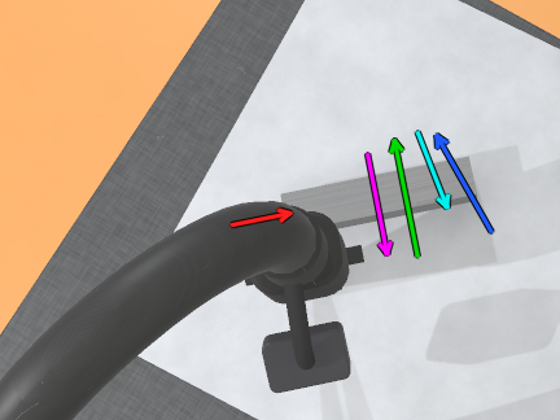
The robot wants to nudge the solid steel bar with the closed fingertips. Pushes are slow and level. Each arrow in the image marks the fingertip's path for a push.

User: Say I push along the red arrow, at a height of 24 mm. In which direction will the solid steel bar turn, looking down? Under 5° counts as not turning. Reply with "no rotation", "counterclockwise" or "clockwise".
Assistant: no rotation

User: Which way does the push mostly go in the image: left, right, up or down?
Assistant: right
